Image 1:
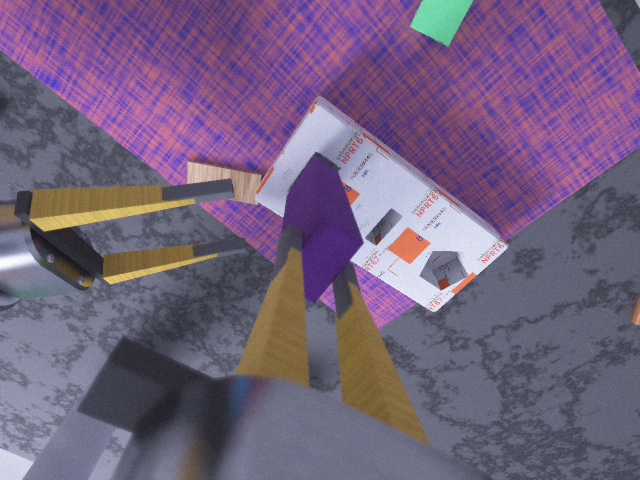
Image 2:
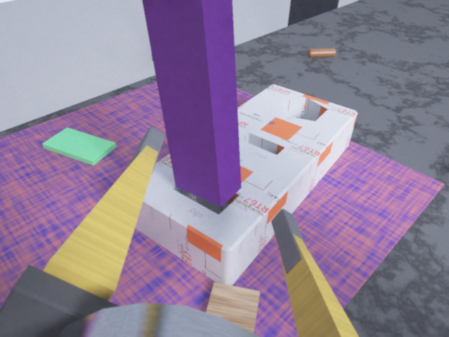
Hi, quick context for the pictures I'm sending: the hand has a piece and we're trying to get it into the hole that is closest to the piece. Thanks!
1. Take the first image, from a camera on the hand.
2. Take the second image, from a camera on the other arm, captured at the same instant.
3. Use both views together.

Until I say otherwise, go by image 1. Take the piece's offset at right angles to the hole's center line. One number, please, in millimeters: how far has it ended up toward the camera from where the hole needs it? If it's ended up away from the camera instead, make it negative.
-1.8 mm
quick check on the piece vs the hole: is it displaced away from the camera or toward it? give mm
away from the camera, 1.8 mm
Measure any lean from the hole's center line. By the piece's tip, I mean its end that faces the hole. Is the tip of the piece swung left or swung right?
It's swung left.
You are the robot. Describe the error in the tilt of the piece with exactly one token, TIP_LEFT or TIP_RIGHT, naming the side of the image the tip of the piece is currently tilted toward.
TIP_LEFT
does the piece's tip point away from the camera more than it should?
yes
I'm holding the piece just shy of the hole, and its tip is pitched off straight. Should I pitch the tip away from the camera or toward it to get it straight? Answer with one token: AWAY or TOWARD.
TOWARD
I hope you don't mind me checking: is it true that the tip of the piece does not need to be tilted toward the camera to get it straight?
No
